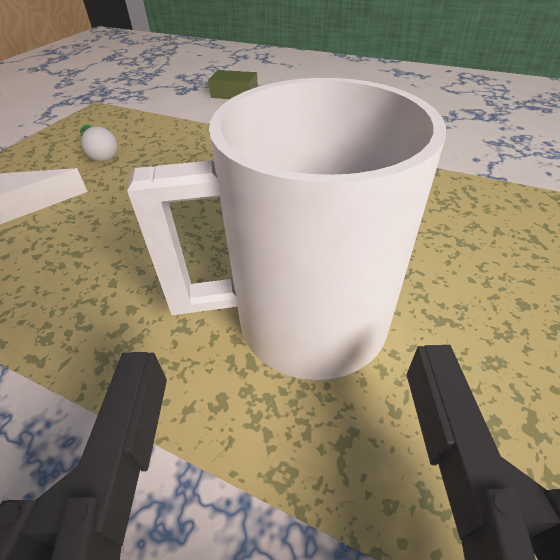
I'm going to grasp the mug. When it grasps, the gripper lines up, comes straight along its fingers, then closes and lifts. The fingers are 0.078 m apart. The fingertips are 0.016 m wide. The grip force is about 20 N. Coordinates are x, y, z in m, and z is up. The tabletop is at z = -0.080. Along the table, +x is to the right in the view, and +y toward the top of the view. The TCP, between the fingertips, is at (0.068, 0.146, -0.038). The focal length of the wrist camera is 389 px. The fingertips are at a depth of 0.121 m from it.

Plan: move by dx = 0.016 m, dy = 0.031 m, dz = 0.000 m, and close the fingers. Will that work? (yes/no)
no
